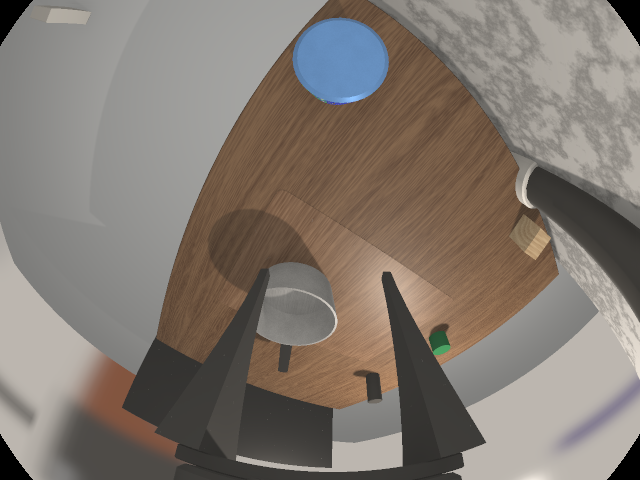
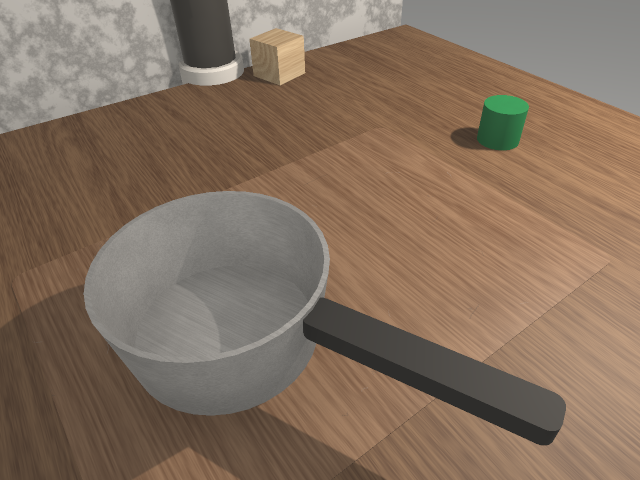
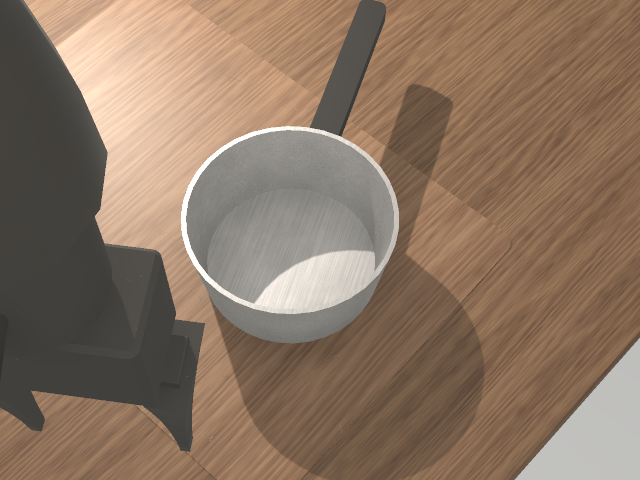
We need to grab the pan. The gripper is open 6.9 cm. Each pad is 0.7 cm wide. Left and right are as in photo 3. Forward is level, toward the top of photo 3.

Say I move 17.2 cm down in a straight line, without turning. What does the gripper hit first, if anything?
Nothing
